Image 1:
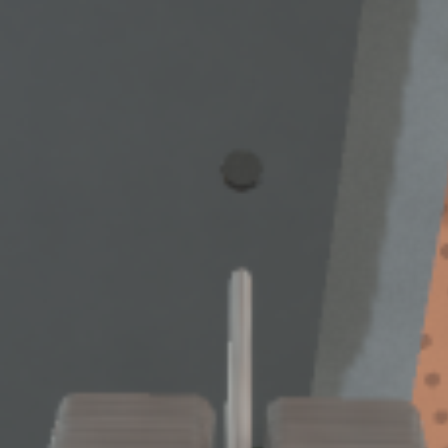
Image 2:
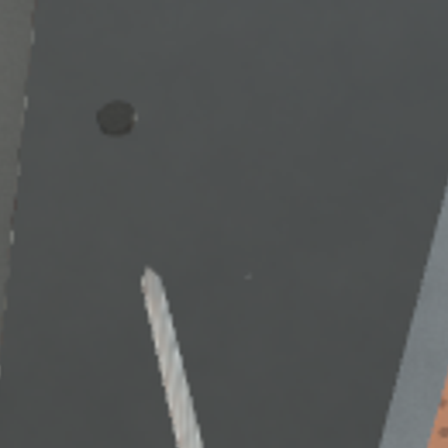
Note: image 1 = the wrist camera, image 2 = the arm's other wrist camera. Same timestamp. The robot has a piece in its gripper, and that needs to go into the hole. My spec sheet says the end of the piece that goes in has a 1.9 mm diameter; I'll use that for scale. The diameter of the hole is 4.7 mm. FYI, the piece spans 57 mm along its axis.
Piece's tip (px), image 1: (241, 268)
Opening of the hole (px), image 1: (242, 171)
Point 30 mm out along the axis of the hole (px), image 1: (240, 259)
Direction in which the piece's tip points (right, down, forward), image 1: [0.03, -0.49, 0.87]
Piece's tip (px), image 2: (148, 267)
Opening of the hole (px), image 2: (116, 119)
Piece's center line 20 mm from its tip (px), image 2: (173, 375)
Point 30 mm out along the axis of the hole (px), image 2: (143, 230)
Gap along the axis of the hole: 36 mm
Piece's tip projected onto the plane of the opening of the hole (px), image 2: (115, 128)
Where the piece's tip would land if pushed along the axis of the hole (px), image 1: (243, 161)
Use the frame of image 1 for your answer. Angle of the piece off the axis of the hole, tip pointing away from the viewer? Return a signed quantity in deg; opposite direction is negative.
0
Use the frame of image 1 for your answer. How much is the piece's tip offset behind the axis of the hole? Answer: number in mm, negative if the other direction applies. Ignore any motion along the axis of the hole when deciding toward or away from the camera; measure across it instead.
-1
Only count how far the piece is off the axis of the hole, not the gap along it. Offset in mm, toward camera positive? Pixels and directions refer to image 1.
1 mm
